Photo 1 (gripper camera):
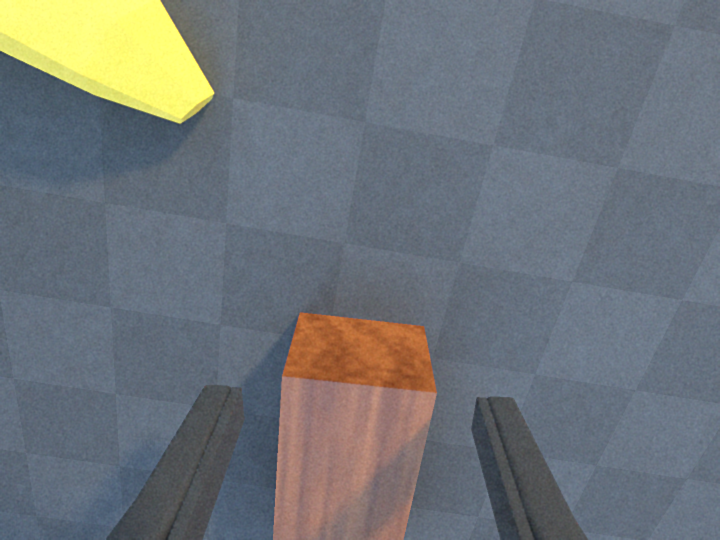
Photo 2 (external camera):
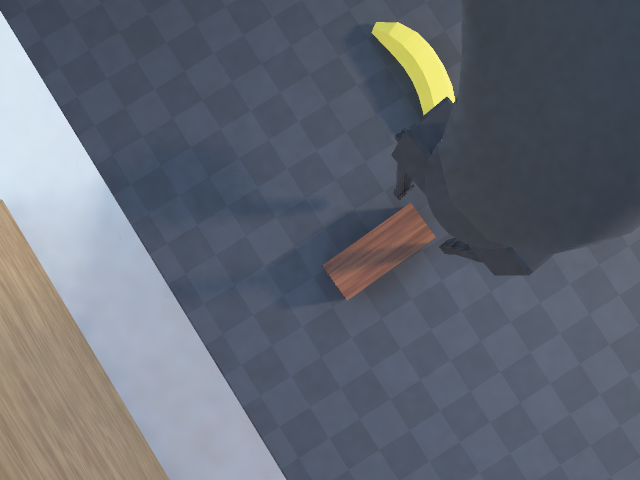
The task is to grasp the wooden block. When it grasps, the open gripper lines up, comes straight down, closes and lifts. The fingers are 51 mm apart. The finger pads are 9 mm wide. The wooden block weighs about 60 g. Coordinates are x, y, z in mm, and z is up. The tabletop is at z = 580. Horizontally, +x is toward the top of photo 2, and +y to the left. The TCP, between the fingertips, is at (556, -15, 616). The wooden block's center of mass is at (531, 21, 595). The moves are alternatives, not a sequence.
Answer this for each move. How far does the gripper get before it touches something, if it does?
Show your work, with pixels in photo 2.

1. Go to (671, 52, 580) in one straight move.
Path of the gripper's tip: (423, 220) to (340, 99)
Height above the table: 36 mm to 0 mm
After 24 mm, a finger hits the wooden block at (426, 224).
Answer: About 24 mm

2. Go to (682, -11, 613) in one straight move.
Path of the gripper's tip: (423, 220) to (416, 75)
Height above the table: 36 mm to 33 mm
Nothing is in the way.
Answer: All the way
